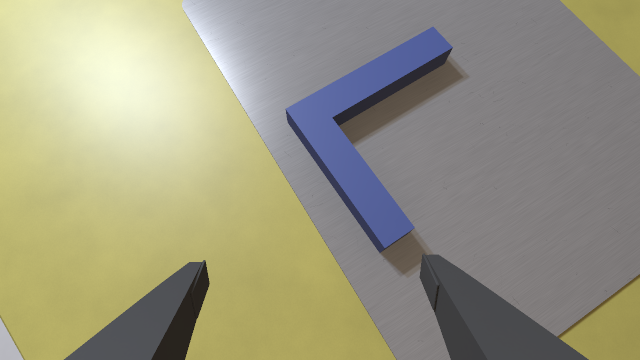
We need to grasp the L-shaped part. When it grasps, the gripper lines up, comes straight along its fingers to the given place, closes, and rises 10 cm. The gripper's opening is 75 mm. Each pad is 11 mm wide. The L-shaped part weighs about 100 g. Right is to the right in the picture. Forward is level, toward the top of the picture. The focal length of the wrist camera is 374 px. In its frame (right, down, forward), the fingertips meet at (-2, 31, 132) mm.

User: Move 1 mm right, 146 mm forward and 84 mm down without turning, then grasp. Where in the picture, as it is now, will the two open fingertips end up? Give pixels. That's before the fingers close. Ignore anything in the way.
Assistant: (264, 70) and (371, 67)

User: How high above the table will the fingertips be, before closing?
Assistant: 37 mm

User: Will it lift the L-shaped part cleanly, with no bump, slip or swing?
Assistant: No

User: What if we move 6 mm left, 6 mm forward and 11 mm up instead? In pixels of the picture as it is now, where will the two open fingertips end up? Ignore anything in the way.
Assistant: (180, 248) and (408, 241)

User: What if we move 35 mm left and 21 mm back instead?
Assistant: (95, 337) and (322, 330)
